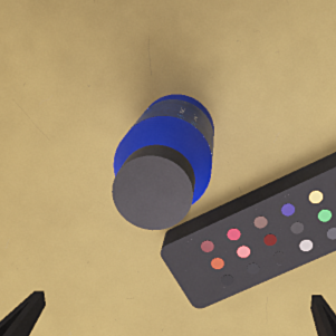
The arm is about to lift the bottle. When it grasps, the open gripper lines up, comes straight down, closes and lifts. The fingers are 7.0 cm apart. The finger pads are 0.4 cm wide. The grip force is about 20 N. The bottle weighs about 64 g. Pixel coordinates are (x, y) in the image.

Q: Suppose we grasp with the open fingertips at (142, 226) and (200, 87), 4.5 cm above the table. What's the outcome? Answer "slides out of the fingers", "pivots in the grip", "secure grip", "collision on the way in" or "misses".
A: secure grip
